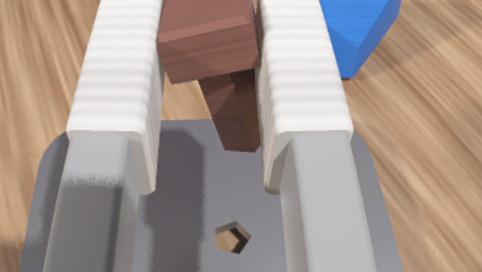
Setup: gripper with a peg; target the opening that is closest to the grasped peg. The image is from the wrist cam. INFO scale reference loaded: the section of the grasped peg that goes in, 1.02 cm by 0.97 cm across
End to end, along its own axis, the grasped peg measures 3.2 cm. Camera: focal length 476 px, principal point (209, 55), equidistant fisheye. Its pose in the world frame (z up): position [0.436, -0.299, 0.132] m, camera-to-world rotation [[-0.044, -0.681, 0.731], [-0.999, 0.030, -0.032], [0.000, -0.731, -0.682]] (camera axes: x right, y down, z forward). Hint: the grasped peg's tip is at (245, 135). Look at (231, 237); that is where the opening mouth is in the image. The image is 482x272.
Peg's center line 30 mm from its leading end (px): (204, 13)
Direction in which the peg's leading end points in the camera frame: [0.27, 0.77, 0.58]
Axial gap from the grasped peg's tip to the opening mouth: 45.8 mm
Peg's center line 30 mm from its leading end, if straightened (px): (255, 18)
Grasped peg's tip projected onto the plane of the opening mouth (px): (235, 233)
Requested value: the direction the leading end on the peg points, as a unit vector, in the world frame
[-0.11, -0.26, -0.96]
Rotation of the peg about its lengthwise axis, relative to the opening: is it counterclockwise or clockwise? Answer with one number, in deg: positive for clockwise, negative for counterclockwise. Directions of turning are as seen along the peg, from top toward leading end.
3
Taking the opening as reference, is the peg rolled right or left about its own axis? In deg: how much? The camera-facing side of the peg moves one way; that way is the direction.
Left, 3°
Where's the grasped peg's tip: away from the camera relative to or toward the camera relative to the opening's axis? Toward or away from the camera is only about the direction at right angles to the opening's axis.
Away
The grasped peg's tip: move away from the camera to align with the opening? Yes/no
No
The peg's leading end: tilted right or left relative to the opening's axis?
Right
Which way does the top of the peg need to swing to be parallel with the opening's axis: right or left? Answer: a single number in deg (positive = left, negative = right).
-16
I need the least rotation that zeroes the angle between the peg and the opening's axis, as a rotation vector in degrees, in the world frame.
[15, -6, 0]
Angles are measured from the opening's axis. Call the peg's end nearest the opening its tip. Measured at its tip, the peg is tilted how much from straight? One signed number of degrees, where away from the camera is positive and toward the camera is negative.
-4°
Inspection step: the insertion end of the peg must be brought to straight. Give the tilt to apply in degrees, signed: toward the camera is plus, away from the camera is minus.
-4°
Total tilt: 16°
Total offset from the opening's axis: 1.8 mm
